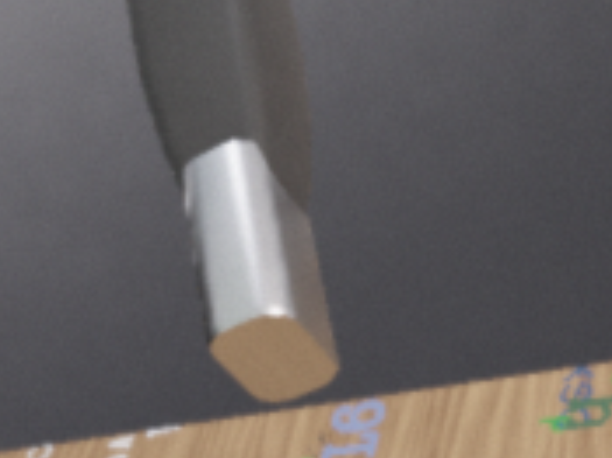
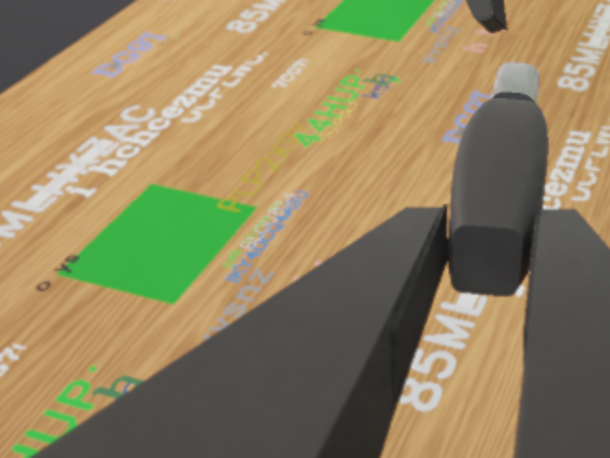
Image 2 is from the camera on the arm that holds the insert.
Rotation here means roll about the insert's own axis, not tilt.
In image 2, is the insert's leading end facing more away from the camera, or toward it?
away
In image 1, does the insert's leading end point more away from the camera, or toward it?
toward
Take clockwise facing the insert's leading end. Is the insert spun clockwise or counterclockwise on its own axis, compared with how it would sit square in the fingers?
counterclockwise
